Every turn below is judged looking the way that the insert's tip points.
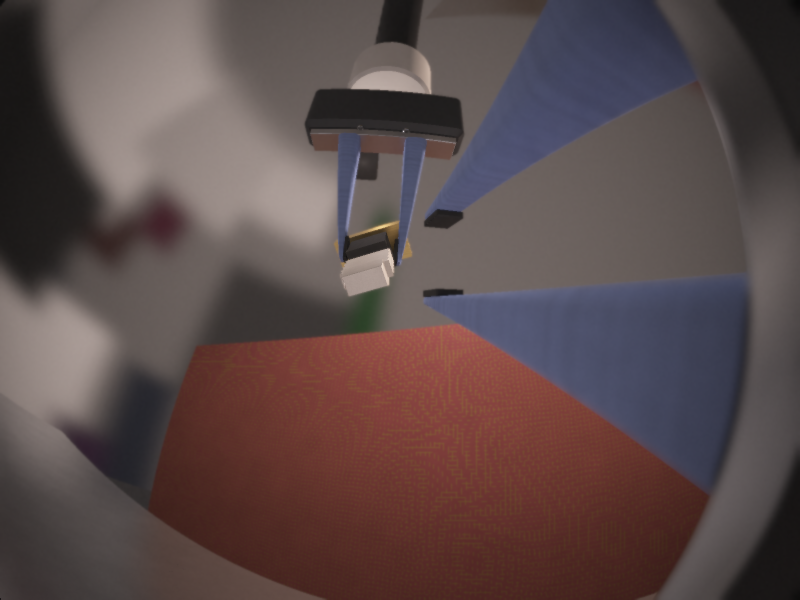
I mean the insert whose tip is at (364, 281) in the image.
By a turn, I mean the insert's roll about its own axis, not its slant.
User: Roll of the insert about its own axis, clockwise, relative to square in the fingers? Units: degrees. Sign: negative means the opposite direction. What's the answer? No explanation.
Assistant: +21
